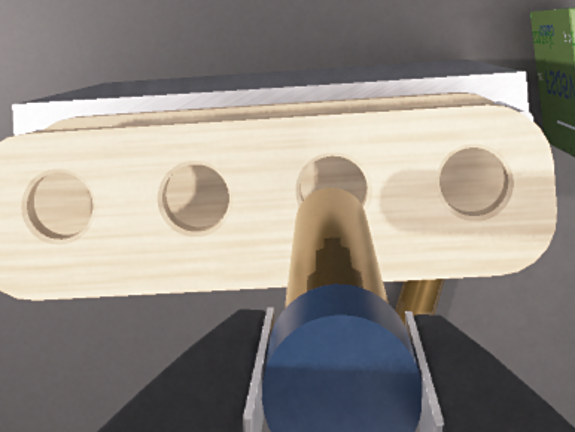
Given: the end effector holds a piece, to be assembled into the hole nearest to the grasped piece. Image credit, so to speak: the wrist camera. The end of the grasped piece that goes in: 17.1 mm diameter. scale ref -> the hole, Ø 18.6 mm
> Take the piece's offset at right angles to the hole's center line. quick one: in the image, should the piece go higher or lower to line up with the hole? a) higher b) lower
a
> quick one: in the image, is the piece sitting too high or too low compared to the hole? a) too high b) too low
b
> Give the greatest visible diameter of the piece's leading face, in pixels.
65
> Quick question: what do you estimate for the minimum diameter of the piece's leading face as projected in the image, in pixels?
64
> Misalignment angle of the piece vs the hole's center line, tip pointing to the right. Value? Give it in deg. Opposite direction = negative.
-1
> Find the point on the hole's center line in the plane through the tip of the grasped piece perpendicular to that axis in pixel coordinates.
(334, 214)
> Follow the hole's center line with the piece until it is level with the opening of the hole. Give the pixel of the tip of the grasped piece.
(330, 197)
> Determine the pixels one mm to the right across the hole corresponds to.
3.7
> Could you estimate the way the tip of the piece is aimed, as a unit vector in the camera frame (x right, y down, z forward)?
[0.03, 0.01, 1.00]
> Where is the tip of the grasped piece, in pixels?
(331, 222)
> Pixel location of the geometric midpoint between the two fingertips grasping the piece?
(339, 335)
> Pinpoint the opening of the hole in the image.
(333, 190)
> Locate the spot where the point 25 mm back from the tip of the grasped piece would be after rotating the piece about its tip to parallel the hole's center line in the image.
(331, 251)
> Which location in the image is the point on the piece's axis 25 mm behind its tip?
(332, 251)
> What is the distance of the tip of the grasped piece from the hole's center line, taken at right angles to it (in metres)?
0.002
